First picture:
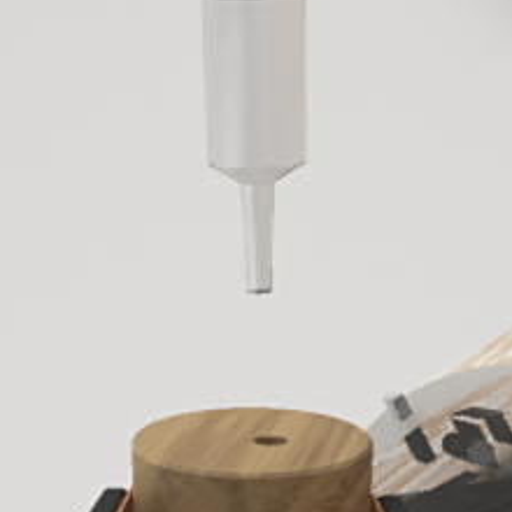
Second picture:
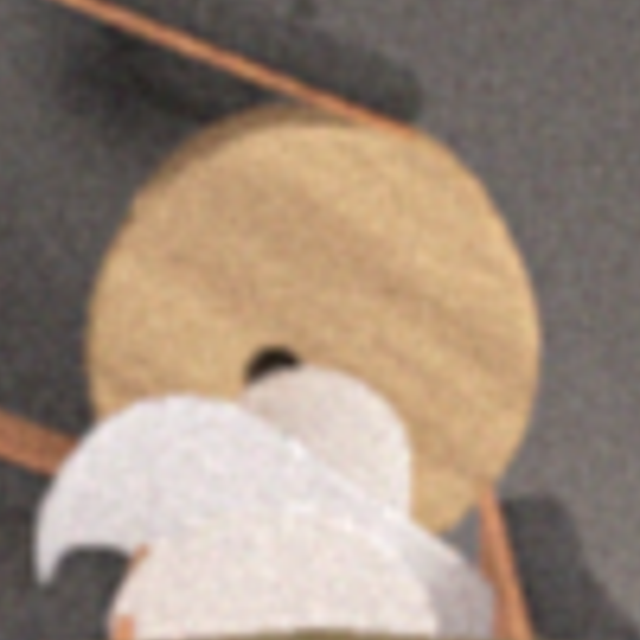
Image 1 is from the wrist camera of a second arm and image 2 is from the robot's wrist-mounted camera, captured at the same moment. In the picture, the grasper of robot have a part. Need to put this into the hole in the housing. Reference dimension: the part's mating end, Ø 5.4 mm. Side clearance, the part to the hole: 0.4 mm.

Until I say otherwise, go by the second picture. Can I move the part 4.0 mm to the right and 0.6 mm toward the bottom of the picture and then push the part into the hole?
Not yet. That move goes the wrong way. Tilt the part's back end 3 degrees toward the bottom of the picture, pivoting on its tip. Move the part 4.0 mm to the left and 0.6 mm toward the bottom of the picture. Then push it straight in.
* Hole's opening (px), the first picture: (270, 440)
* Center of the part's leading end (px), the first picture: (259, 291)
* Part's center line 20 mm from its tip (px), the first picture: (256, 166)
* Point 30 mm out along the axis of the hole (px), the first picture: (272, 264)
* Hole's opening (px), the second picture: (275, 377)
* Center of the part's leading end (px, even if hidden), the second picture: (317, 426)
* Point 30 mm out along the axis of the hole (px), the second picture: (269, 446)
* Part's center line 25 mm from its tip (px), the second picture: (307, 480)
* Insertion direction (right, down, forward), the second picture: [-0.01, -0.27, 0.96]
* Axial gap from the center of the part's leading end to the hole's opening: 25.2 mm
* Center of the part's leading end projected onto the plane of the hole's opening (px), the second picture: (317, 370)
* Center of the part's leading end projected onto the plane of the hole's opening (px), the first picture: (258, 435)
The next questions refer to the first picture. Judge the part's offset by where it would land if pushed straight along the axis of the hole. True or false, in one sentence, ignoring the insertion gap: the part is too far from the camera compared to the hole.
True, it is too far from the camera.
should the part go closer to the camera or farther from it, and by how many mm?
closer to the camera, 3.4 mm
